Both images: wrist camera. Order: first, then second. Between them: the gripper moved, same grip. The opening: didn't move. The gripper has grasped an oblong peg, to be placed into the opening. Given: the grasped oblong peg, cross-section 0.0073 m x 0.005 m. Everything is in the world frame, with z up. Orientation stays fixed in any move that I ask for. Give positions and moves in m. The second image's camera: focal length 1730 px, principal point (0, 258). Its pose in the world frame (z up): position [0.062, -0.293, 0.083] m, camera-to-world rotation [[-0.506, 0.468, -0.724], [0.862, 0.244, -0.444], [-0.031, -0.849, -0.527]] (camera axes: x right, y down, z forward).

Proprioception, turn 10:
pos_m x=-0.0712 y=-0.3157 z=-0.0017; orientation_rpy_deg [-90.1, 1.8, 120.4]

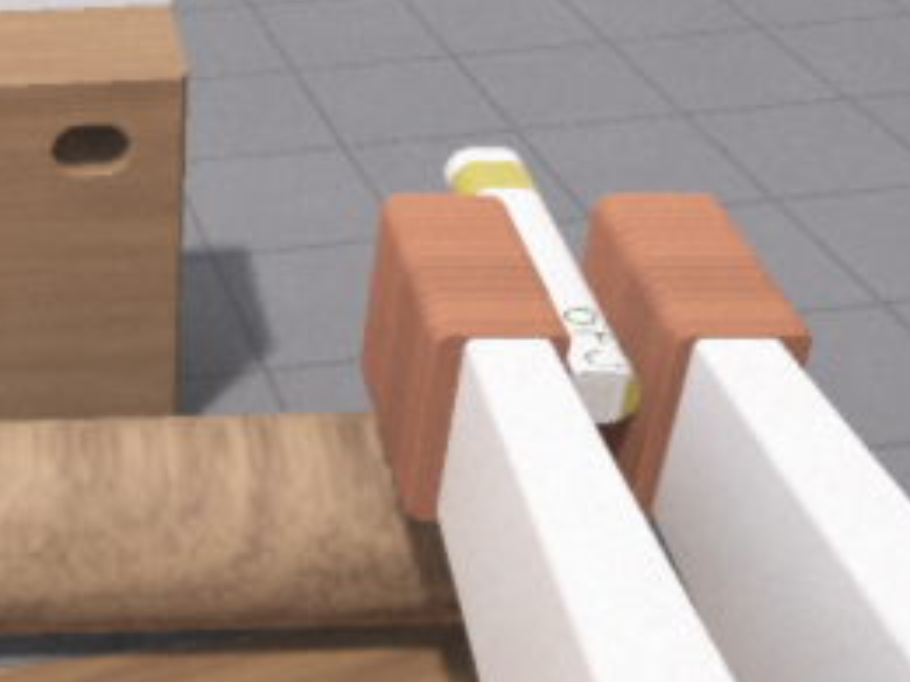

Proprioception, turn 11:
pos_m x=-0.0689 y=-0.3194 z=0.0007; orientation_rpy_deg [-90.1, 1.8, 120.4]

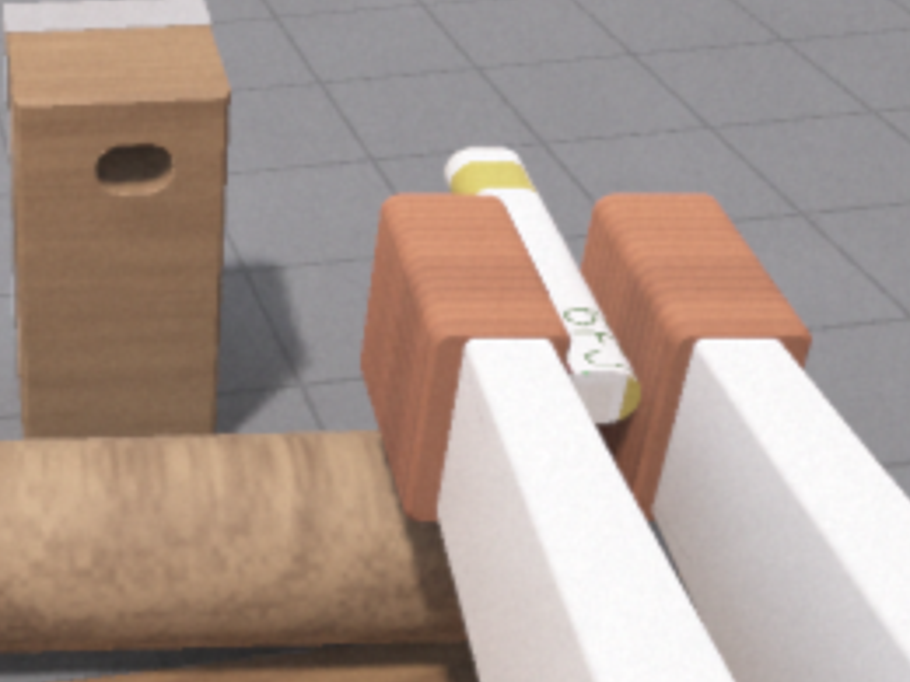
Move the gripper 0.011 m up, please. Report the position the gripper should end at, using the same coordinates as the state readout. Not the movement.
x=-0.0689 y=-0.3194 z=0.0117
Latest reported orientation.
[-90.1, 1.8, 120.4]
